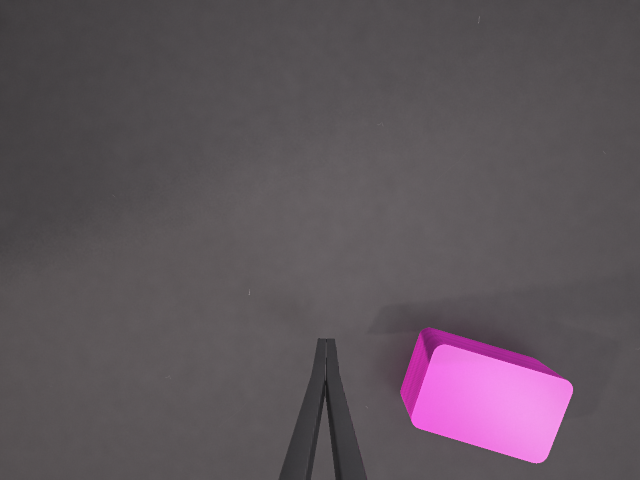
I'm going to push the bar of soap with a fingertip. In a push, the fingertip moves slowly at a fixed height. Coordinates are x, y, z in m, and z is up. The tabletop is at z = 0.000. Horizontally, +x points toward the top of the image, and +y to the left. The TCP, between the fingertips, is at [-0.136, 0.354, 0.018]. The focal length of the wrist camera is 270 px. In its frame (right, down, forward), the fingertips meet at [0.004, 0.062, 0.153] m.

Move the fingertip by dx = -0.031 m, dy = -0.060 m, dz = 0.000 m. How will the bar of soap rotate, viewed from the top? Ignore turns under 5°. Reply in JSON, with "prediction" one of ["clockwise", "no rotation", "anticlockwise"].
{"prediction": "anticlockwise"}
